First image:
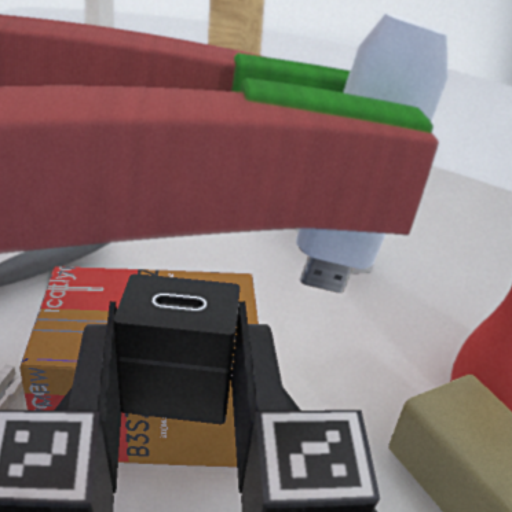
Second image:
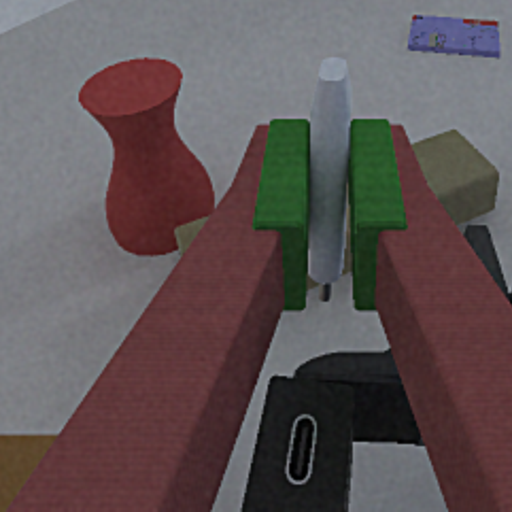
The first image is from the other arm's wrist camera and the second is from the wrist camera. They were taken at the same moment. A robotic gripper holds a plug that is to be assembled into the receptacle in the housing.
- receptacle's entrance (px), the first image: (179, 301)
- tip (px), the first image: (321, 286)
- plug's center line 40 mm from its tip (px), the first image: (400, 70)
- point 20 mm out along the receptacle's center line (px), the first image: (181, 204)
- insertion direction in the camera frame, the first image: [-0.02, 0.77, 0.64]
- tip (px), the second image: (326, 285)
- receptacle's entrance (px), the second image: (301, 448)
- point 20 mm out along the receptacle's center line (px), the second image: (297, 381)
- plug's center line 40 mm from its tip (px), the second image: (331, 107)
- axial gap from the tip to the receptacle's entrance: 7.2 mm
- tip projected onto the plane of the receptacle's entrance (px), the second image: (326, 307)
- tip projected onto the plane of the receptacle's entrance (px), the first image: (315, 318)
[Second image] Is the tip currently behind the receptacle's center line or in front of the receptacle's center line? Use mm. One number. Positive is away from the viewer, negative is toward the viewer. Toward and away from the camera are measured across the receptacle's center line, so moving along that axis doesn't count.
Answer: 24.2
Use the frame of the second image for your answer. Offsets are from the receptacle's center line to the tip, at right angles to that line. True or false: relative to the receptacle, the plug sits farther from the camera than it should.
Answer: True
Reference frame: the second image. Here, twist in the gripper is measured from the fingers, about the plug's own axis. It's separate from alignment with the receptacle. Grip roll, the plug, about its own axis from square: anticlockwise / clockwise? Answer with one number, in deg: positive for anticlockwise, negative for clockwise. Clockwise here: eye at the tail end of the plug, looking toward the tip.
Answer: -6
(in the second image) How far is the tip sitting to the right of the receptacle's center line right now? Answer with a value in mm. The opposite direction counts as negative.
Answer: 5.6
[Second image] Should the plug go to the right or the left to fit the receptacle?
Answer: It should go to the left.
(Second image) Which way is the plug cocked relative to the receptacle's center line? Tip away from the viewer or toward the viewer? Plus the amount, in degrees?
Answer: toward, 9°
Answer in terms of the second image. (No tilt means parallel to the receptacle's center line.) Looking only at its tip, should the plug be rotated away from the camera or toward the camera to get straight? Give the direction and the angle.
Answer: Away from the camera, 9°
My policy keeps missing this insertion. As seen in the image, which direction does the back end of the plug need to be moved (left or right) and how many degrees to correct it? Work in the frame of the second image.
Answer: Left, 3 degrees
